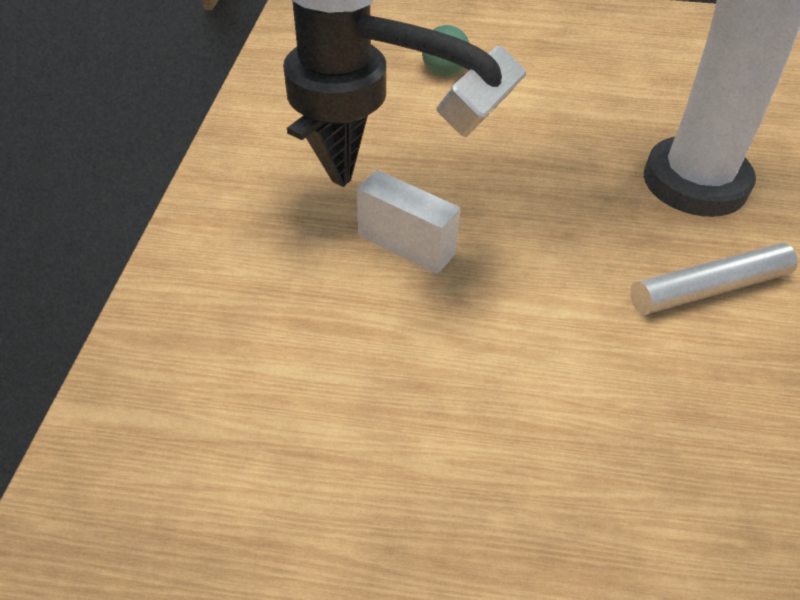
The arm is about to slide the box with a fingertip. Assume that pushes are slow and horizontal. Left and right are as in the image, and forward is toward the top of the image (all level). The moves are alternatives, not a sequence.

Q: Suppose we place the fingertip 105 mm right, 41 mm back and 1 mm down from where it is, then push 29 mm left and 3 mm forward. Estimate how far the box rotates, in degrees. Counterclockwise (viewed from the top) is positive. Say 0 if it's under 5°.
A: -6

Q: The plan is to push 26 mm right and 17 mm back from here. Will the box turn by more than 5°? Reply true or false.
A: false

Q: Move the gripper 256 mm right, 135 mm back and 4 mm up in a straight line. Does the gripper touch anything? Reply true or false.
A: true

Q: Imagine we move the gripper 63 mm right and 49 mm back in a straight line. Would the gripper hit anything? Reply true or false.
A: true

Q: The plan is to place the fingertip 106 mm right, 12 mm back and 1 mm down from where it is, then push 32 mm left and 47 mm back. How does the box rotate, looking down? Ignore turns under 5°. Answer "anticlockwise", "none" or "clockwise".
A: clockwise

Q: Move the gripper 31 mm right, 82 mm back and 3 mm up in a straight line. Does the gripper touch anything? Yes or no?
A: Yes
